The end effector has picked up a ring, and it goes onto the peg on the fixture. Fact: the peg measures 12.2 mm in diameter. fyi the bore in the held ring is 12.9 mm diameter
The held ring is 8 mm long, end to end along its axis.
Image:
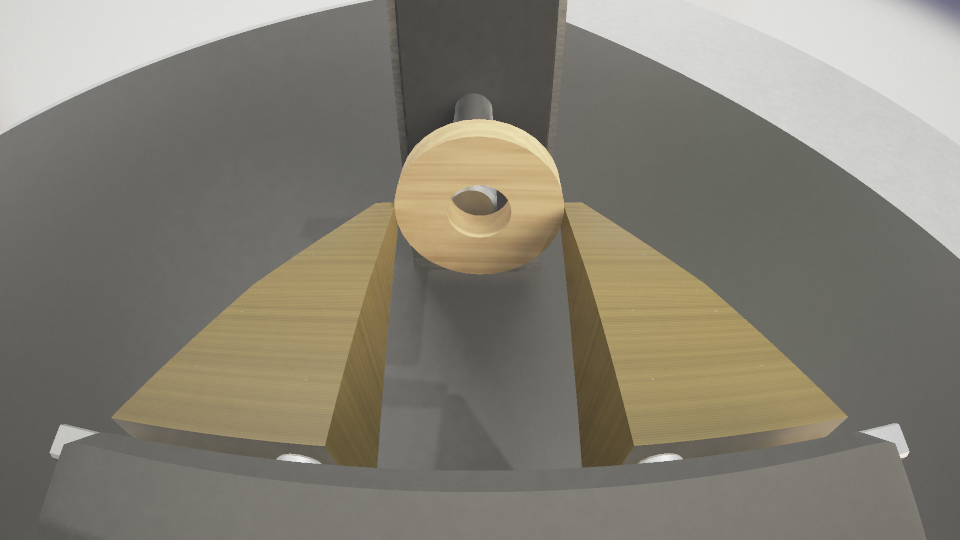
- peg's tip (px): [471, 207]
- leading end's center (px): [479, 191]
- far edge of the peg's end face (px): [471, 224]
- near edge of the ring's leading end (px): [481, 118]
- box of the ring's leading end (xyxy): [400, 119, 559, 251]
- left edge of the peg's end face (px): [450, 207]
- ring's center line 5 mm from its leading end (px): [479, 204]
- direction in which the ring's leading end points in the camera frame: [0.02, -0.68, 0.73]
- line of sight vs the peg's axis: 38°
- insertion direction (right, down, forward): [0.00, -0.70, 0.71]
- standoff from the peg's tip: 7.6 mm
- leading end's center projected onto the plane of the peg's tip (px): [479, 171]
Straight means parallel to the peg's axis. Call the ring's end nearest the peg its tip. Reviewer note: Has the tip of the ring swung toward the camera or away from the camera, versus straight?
The tip has swung 2° away from the camera.
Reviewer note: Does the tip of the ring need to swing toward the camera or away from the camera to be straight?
The tip needs to swing 2° toward the camera.
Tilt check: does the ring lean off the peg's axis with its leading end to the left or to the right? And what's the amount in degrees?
1° right
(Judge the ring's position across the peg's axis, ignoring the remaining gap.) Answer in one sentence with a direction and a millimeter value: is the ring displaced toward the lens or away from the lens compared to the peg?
It is displaced 10.3 mm toward the lens.
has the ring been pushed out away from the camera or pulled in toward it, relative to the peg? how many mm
pulled in toward the camera, 10.3 mm
